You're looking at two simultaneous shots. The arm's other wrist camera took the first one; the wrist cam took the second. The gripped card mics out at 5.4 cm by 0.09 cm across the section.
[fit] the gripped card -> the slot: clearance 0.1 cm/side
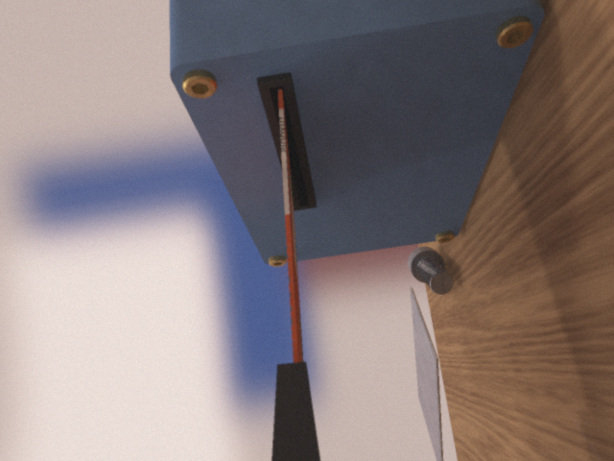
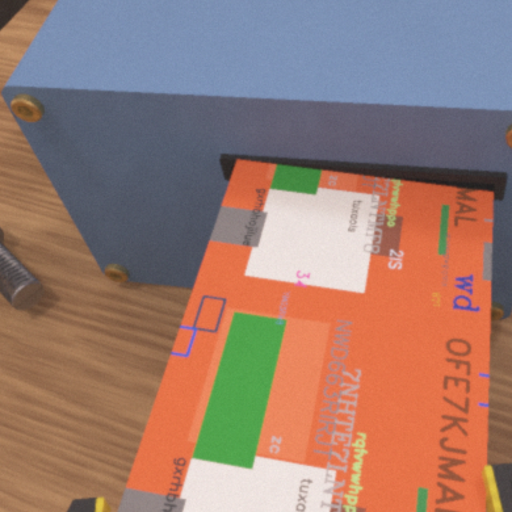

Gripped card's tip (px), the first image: (287, 157)
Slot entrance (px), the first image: (292, 157)
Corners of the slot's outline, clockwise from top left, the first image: (268, 88), (282, 86), (309, 205), (299, 206)
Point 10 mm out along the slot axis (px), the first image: (297, 191)
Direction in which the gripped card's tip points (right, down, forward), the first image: [-0.07, -0.91, 0.40]
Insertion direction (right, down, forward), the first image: [-0.11, -0.91, 0.41]
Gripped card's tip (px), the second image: (362, 176)
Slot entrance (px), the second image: (358, 179)
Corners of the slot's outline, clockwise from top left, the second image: (230, 165), (495, 184), (493, 193), (232, 174)
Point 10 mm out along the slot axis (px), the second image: (351, 216)
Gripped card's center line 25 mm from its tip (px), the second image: (344, 271)
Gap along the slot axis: 0.3 mm
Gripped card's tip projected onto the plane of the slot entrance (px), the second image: (362, 175)
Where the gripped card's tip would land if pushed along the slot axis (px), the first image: (287, 156)
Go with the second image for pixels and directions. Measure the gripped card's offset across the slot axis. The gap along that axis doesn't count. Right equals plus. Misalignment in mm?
0.7 mm
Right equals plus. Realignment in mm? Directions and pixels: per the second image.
-0.7 mm
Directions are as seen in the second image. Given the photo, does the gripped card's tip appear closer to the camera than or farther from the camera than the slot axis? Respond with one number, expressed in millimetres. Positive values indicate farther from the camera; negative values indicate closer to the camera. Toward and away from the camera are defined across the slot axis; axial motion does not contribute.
-1.6
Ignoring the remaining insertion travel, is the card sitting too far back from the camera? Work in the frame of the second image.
No.
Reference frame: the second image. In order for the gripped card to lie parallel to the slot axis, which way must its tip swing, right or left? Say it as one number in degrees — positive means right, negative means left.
-0.4
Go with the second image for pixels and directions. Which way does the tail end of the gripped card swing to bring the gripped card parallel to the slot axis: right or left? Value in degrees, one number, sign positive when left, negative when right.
-0.4
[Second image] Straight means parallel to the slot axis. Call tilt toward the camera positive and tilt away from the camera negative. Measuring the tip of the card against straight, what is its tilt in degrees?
-2.6°
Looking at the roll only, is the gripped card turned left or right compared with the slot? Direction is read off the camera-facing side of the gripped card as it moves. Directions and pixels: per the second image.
Right
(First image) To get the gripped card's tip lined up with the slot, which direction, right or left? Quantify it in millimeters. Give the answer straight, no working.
1.5 mm right
